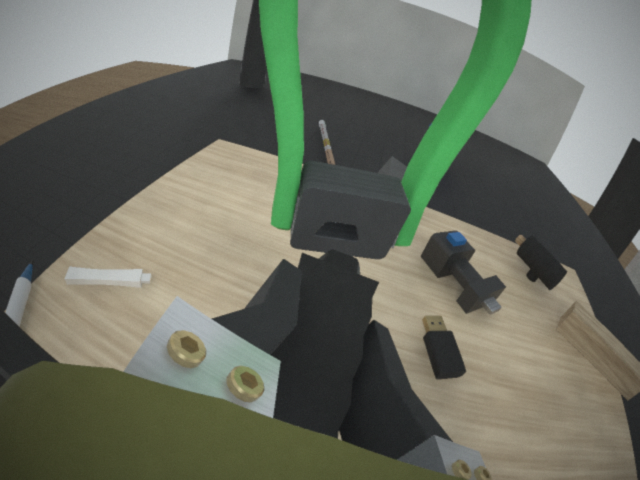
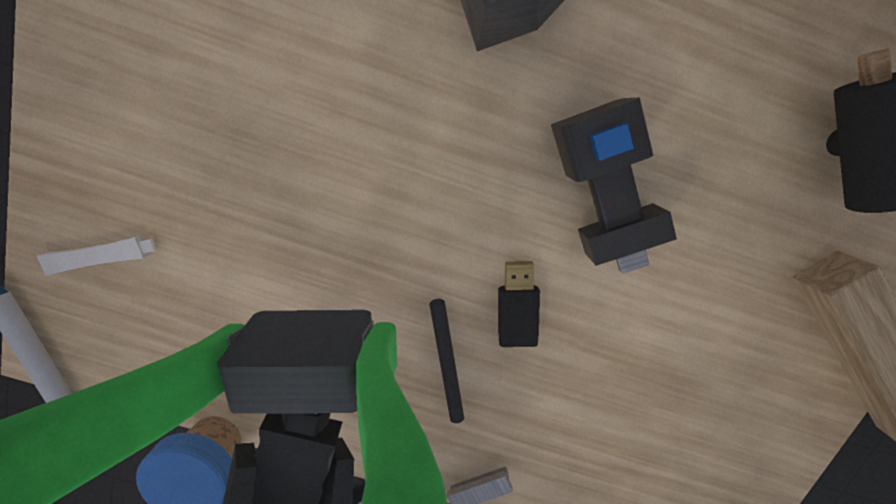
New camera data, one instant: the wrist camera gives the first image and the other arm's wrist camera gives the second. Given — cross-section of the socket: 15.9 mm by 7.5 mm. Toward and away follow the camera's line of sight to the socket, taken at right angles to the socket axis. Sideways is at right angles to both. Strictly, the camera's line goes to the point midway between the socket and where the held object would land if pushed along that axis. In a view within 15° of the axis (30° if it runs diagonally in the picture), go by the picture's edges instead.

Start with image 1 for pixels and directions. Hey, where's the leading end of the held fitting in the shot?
(342, 259)

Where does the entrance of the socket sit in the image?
(339, 231)

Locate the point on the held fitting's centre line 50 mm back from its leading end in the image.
(291, 404)

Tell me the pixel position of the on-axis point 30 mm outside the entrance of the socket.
(346, 303)

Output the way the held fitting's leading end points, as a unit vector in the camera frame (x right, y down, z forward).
[0.28, -0.65, 0.71]

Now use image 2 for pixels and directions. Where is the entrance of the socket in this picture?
(301, 374)

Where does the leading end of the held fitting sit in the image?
(306, 407)

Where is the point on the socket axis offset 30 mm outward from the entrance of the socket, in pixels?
(314, 445)

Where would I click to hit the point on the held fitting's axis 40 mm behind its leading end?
(287, 488)

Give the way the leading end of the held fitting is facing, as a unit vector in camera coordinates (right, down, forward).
[0.30, -0.87, -0.39]

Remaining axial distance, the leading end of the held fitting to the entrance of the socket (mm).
13.2 mm

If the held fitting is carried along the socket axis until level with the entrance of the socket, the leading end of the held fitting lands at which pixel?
(301, 374)

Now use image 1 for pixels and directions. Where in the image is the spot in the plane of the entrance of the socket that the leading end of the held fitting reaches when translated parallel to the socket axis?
(339, 231)

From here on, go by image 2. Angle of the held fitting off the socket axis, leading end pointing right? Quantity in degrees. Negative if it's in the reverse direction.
+16.7

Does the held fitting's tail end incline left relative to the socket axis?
Yes

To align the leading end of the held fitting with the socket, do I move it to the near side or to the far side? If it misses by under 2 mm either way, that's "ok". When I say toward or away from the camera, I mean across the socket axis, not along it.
ok

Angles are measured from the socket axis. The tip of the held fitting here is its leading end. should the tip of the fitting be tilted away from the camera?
yes

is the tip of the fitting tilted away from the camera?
no
